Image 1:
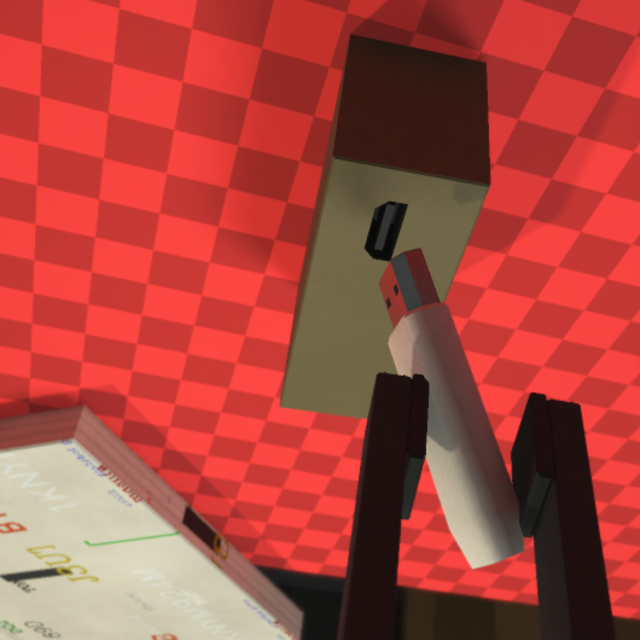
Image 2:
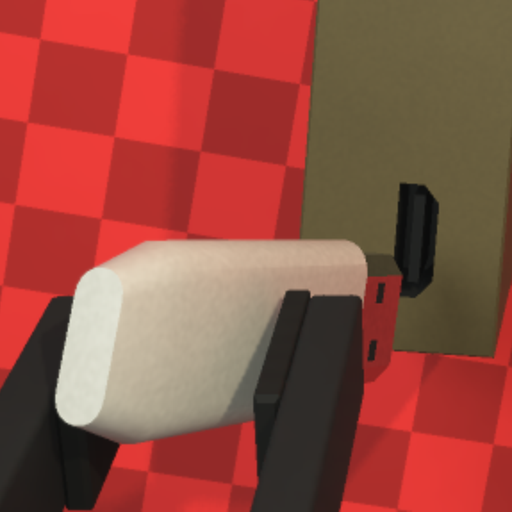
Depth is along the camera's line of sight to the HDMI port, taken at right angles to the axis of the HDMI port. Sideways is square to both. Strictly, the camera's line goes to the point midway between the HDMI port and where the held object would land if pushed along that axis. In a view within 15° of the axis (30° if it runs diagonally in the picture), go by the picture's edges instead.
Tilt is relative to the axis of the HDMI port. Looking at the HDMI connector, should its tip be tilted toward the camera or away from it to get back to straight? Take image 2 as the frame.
toward
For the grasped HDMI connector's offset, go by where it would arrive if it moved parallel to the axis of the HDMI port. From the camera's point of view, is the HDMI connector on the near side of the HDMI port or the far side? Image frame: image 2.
The far side.
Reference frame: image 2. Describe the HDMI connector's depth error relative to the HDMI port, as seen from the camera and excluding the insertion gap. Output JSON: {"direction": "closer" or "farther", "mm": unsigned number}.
{"direction": "farther", "mm": 5.1}
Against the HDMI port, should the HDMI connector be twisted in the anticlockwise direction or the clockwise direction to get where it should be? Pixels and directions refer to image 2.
clockwise
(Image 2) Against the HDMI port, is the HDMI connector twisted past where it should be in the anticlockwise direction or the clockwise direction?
anticlockwise
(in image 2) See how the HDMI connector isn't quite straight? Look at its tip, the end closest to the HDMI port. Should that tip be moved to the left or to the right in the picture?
Left
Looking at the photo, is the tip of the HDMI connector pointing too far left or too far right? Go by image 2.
It's pointing too far right.
